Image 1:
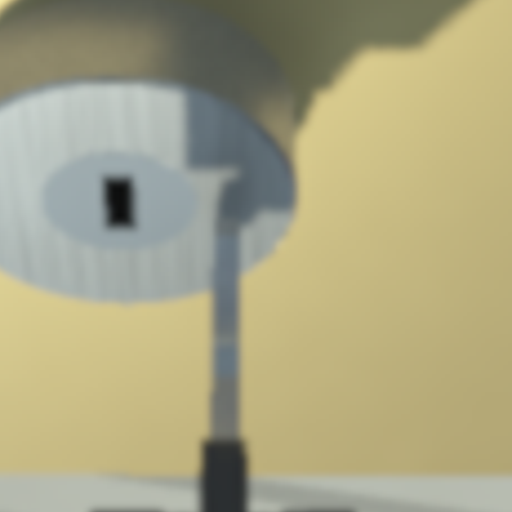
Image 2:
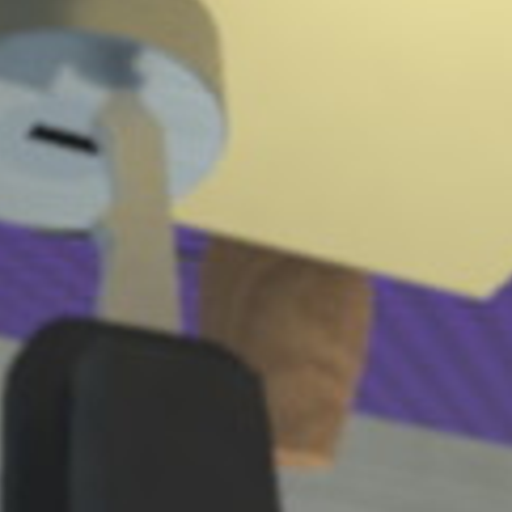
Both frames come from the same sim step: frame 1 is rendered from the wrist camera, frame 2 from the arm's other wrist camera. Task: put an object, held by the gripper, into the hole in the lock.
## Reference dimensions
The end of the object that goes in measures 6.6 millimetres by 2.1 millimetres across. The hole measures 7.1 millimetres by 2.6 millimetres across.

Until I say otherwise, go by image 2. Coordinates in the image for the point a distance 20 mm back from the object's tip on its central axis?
(134,324)
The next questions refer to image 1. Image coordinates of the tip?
(226,224)
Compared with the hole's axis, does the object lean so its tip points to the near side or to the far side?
Near side
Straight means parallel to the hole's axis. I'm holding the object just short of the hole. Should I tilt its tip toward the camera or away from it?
Away from the camera.
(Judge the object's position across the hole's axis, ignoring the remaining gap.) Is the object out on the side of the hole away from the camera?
Yes
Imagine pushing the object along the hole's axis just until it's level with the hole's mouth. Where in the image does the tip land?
(226,213)
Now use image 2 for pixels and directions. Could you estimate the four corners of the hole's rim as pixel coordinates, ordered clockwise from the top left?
(35,121), (109,140), (97,156), (24,137)
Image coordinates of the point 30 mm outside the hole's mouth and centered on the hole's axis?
(57,494)
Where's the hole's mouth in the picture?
(66,139)
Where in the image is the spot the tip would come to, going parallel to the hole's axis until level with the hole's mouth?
(121,87)
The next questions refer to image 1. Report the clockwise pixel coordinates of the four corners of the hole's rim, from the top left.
(101,174), (134,174), (137,229), (105,229)
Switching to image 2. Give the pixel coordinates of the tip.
(121,97)
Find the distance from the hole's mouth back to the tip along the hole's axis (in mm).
1.1 mm
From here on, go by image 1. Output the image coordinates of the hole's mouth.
(119,202)
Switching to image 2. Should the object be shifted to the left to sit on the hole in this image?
Yes
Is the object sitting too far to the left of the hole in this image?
No
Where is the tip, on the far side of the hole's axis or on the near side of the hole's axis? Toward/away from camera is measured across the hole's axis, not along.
Near side
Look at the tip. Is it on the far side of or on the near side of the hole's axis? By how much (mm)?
Near side, 7.4 mm
